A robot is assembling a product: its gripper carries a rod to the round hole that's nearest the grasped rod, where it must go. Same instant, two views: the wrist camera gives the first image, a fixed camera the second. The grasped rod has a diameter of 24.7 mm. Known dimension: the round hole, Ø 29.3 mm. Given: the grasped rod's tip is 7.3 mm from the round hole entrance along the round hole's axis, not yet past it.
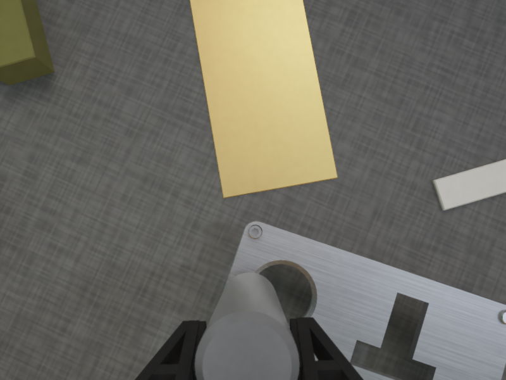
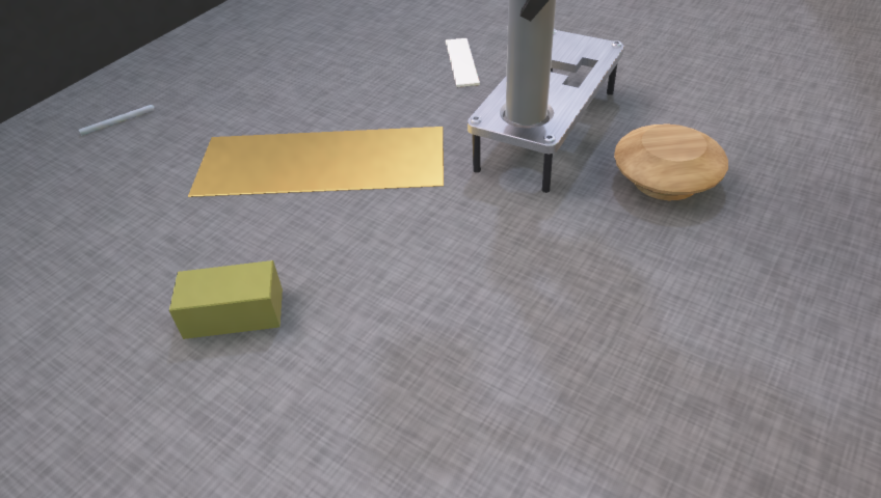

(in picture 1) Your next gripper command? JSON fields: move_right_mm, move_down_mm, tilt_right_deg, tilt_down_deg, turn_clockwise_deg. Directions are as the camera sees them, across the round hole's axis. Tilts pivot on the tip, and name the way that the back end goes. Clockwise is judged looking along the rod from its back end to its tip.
{"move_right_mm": 14.8, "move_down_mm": -0.6, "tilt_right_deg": -1, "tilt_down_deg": 0, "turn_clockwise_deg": 0}
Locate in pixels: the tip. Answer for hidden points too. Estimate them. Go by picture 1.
(249,299)
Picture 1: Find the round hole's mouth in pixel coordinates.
(281,296)
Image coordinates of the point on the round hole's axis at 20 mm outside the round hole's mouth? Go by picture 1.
(283,302)
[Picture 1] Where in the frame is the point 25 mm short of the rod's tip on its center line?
(249,309)
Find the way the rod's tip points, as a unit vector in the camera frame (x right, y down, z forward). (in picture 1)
[0.00, 0.09, 1.00]
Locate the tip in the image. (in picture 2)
(526,115)
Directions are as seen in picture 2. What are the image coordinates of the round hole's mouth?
(526,112)
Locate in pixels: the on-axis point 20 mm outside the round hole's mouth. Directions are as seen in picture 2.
(527,83)
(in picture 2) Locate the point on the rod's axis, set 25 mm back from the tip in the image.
(528,78)
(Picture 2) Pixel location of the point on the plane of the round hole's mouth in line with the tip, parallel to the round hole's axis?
(525,126)
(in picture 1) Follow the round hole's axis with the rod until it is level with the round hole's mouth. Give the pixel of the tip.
(249,297)
